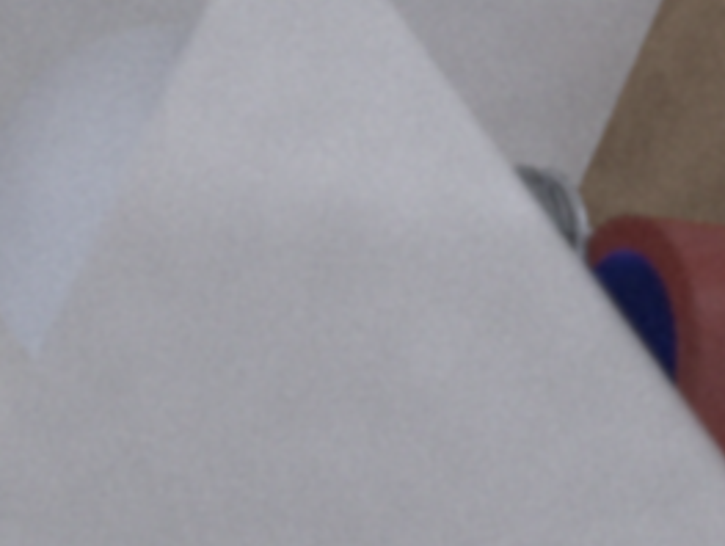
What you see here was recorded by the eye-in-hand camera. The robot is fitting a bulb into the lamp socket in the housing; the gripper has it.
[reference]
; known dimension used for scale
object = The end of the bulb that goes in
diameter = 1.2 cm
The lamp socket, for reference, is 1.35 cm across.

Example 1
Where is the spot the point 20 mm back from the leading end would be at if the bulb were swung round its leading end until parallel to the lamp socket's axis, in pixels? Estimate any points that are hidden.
(268, 228)
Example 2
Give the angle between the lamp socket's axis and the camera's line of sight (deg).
58.9
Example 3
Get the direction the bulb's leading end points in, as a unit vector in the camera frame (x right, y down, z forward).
[0.94, 0.11, 0.32]
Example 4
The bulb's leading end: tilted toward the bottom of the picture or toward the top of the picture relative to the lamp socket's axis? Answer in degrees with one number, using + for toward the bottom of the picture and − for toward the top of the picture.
0.1
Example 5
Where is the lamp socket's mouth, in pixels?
(618, 357)
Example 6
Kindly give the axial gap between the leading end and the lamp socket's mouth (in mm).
0.2
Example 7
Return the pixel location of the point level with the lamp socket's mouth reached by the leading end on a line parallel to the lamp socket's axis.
(550, 256)
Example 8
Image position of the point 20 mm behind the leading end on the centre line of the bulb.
(268, 228)
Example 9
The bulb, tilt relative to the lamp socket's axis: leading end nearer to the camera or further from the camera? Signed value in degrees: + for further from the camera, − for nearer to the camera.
-0.3
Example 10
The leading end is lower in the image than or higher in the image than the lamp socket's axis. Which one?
higher
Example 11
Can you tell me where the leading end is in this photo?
(547, 256)
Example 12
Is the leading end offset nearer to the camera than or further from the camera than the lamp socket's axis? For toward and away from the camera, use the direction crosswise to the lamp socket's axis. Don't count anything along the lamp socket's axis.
further
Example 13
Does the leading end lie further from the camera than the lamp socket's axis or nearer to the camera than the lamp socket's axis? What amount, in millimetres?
9.5 mm further
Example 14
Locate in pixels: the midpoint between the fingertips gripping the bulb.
(221, 183)
